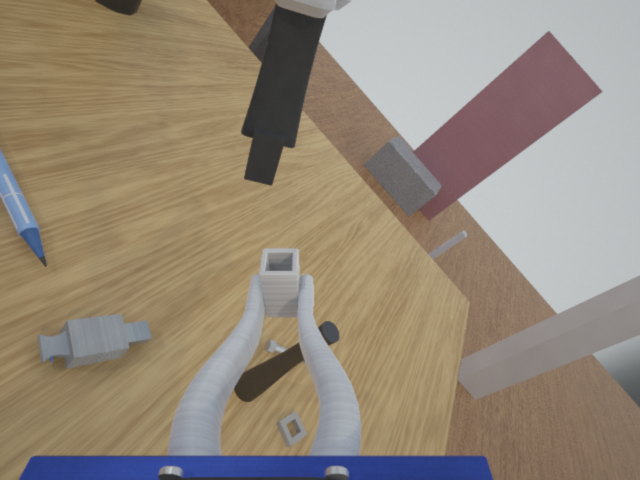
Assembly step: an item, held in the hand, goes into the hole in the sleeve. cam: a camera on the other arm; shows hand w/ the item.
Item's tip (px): (259, 174)
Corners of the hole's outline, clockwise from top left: (267, 251), (292, 251), (291, 270), (264, 270)
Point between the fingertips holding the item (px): (310, 7)
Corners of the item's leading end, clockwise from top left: (247, 163), (273, 169), (271, 185), (244, 179)
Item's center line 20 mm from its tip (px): (275, 112)
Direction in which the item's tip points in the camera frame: [-0.31, 0.66, 0.69]
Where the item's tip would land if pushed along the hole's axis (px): (269, 253)
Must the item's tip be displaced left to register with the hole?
No
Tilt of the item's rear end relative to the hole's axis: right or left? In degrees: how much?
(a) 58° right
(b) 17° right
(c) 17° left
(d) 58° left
b
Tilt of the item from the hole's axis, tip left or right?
Left
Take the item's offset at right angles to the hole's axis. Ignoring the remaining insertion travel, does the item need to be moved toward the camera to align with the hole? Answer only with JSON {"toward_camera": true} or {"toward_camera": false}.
{"toward_camera": true}
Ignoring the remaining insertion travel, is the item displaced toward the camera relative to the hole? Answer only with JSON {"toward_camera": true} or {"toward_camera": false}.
{"toward_camera": false}
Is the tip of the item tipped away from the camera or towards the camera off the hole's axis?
Away
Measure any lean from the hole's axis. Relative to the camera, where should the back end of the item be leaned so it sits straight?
Away from the camera
